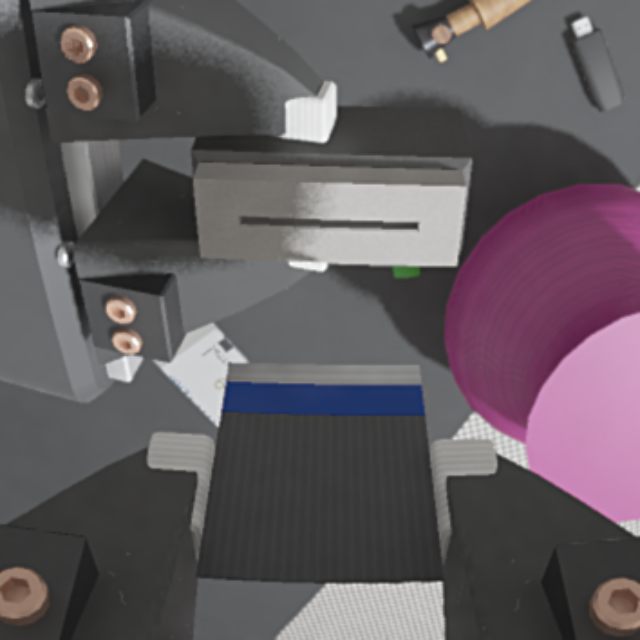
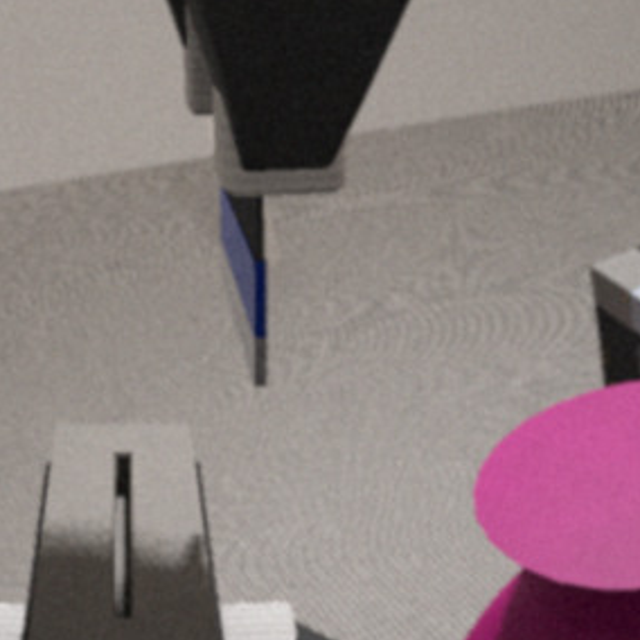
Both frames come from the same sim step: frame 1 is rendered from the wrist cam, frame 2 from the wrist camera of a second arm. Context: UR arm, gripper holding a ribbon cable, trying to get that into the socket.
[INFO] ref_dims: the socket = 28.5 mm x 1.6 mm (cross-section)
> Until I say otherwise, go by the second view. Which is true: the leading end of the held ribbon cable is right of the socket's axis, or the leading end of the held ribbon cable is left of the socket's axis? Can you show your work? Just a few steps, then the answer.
Leading end at (241, 323), socket at (122, 525)
Gap along the axis ≈ 21.3 mm
Pushed straight in, it lands at (230, 522)
Its miss has a component of 107.6 px right
Scale that way ≈ 10.2 px/mm
Offset = 107.6 / 10.2 = 10.5 mm
Final answer: right
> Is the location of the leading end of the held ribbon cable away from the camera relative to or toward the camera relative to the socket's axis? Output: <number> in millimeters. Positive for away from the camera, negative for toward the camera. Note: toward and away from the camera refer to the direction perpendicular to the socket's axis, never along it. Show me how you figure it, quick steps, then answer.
The second view: leading end at (241, 323), socket at (122, 525)
The first view: leading end at (323, 367), socket at (328, 224)
Let g be the gap along the axis, d the offset away from the second view's camera, and s the offset to the right in the second view
s ≈ 10.5 mm
In the second view it looks 17.8 mm out along the axis: 0.83 g + 0.56 d - 0.04 s = 17.8
In the first view it looks 0.8 mm across the axis (right is positive): 1.0 d - 0.02 s = 0.8
Solving: g = 21.3 mm, d = 1.0 mm
Final answer: 1.0
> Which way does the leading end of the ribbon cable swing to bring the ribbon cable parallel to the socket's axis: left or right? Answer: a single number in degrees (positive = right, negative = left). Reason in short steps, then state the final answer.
Leading end at (241, 323)
10 mm back along its center line: (239, 215)
If it were straight, that would be at (245, 216)
The difference has a component of 5.3 px left
At about 11.48 px/mm, that's 5.3 / 11.48 = 0.5 mm
Its rear end leans asin(0.5 / 10) = 3° that way, so its leading end points right
Final answer: -3
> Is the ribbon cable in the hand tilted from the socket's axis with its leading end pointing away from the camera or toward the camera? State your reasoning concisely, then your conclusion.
Leading end at (241, 323)
10 mm back along its center line: (239, 215)
If it were straight, that would be at (245, 216)
The difference has a component of 1.0 px away from the camera
At about 3.24 px/mm, that's 1.0 / 3.24 = 0.3 mm
Its rear end leans asin(0.3 / 10) = 2° that way, so its leading end points toward the camera
Final answer: toward
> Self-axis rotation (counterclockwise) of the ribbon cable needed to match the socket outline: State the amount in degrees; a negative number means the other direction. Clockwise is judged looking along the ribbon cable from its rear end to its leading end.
0
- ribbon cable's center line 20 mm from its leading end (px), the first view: (321, 472)
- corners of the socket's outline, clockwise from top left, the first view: (239, 217), (418, 222), (417, 231), (240, 225)
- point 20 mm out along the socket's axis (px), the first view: (322, 307)
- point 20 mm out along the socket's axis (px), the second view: (122, 339)
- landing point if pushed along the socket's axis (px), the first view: (329, 276)
